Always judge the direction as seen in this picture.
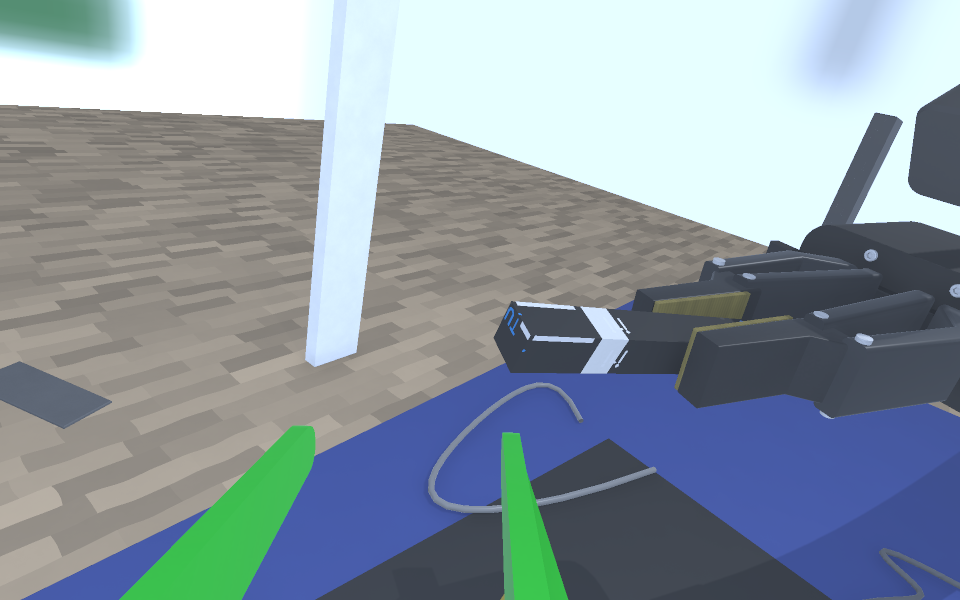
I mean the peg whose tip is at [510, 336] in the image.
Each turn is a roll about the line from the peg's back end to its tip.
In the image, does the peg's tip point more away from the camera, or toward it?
toward
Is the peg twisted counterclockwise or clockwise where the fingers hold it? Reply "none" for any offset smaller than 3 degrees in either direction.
clockwise
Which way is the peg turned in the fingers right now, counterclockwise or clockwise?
clockwise
